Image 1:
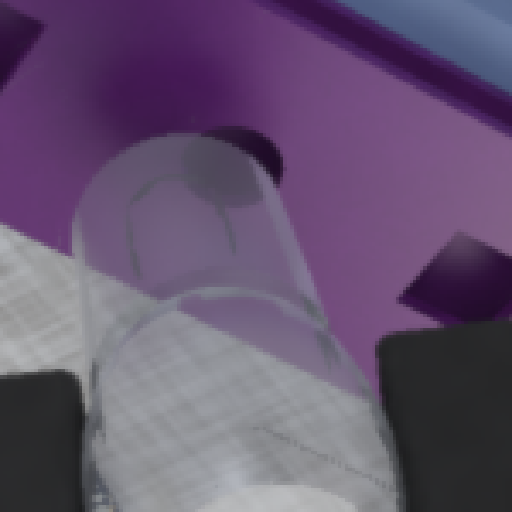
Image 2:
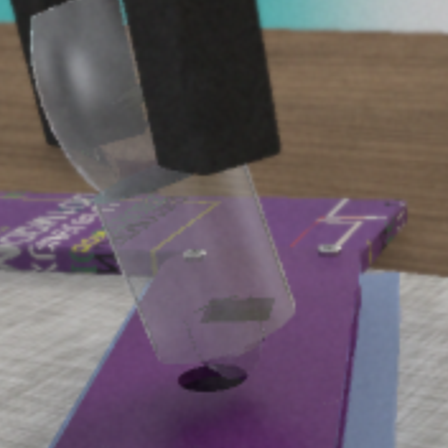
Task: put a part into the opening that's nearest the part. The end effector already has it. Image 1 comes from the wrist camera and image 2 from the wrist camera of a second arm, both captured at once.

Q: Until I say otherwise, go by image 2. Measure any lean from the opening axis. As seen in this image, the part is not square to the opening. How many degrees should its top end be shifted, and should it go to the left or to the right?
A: 15 degrees, to the right
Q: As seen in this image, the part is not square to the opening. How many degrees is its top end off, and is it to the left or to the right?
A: 15 degrees, to the left
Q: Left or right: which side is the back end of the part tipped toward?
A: Left
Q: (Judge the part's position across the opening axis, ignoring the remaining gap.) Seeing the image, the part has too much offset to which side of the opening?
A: The right
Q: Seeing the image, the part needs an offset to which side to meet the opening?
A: The left
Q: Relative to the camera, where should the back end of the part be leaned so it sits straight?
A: Toward the camera
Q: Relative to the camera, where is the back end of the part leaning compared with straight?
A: Away from the camera
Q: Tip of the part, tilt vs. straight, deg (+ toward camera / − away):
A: 4°
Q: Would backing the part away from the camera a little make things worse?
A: No
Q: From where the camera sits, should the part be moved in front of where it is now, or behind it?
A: behind
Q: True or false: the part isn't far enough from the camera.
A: True
